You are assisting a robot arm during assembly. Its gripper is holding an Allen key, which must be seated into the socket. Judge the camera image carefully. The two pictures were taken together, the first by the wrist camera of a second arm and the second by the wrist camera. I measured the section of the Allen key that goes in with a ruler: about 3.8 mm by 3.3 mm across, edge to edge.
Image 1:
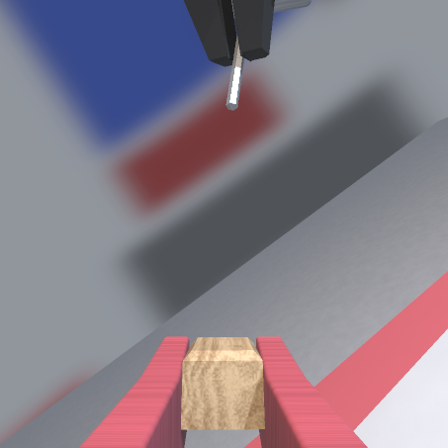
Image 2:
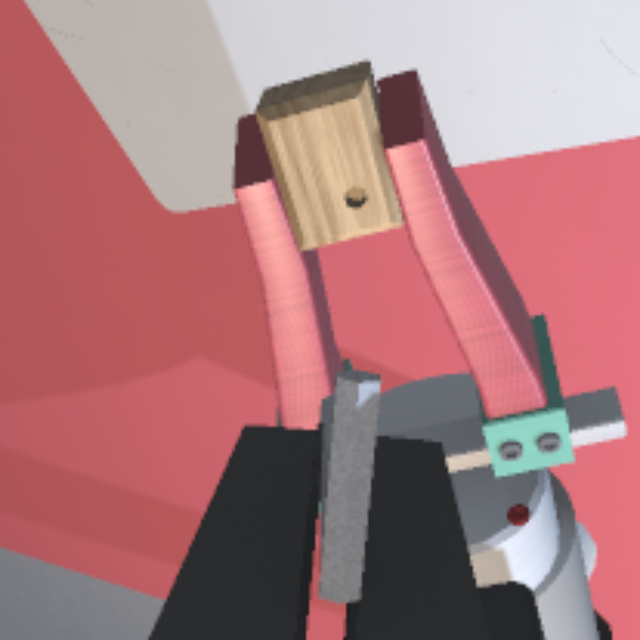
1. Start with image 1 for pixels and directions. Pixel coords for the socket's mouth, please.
(233, 346)
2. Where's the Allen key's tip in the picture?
(231, 107)
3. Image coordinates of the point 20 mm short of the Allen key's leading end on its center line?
(238, 63)
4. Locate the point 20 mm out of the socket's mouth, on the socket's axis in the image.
(233, 268)
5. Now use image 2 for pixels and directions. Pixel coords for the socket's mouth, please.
(355, 197)
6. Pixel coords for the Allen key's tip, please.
(334, 407)
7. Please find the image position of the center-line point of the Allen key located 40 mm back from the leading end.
(339, 542)
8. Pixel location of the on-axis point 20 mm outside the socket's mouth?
(350, 240)
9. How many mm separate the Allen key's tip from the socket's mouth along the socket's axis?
70.0 mm
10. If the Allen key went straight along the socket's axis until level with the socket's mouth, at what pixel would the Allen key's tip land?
(358, 207)
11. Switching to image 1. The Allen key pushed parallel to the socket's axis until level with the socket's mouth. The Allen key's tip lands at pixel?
(234, 347)
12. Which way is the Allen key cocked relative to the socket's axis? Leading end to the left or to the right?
left
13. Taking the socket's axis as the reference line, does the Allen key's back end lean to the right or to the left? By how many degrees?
right, 7°
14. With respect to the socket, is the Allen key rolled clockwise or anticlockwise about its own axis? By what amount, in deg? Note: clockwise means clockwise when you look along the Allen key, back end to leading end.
Unclear from this view: somewhere between 49° clockwise and 15° clockwise. I'd look again from closer, or from another side.
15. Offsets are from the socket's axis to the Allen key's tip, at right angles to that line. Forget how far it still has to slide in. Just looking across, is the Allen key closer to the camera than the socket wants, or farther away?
closer
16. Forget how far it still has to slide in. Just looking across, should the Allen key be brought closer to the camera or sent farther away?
farther away
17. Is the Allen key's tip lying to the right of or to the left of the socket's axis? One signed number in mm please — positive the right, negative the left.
0.1
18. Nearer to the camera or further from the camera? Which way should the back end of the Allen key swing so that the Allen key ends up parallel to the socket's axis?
nearer
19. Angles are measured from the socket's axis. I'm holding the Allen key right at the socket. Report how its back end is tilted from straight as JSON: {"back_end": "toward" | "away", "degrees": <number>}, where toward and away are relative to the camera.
{"back_end": "away", "degrees": 11}
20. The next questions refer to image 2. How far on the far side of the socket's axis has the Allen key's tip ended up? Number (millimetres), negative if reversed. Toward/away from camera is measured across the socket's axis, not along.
1.5
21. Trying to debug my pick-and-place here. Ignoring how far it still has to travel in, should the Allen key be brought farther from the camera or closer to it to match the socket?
Closer
